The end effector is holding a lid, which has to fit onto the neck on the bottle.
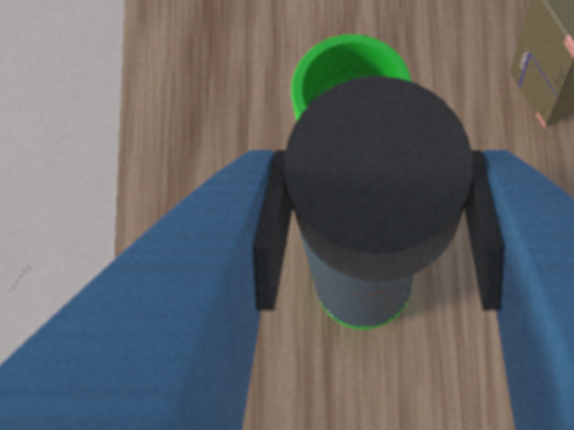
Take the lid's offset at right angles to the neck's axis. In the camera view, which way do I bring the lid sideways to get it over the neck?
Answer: To the left

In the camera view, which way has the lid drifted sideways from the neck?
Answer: To the right

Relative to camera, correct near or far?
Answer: Far

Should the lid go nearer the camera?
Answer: No

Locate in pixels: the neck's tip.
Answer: (351, 87)

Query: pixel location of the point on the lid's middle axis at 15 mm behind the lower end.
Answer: (378, 164)

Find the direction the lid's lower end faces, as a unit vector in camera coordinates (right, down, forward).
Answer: [0.00, 0.31, 0.95]

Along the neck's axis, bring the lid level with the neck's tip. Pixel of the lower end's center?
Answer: (378, 203)
